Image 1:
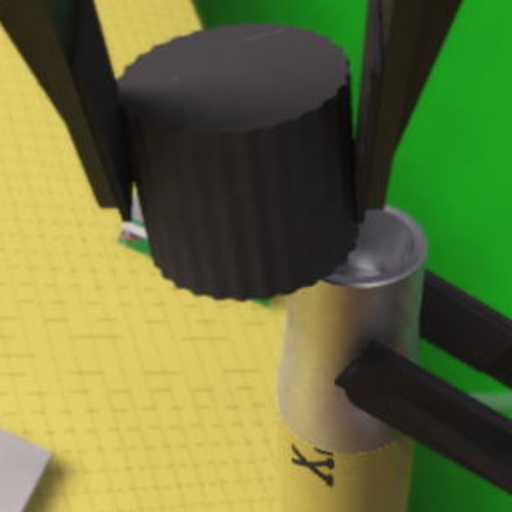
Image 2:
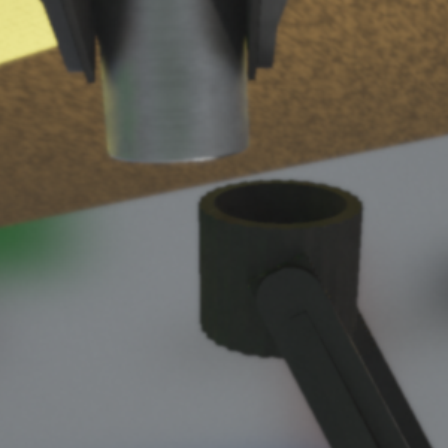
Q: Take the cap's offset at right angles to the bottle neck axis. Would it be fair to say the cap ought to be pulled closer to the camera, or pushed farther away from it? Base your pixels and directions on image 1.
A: pushed
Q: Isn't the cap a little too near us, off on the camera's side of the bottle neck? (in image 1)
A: Yes
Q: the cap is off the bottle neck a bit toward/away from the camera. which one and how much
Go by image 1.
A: toward, 15.6 mm
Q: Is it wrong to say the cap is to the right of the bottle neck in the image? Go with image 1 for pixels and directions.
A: Yes
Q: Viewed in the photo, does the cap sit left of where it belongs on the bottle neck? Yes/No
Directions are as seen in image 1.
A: Yes
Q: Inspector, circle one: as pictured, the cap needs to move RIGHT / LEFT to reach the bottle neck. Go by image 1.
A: Right
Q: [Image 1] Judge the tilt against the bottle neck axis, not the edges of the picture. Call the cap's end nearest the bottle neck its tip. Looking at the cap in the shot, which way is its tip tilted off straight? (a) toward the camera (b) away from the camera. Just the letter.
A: a
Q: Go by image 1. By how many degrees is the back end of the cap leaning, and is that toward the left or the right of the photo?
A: 5.1°, toward the left.
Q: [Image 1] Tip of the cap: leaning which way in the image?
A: Right
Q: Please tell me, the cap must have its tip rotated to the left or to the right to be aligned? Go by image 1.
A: To the left.
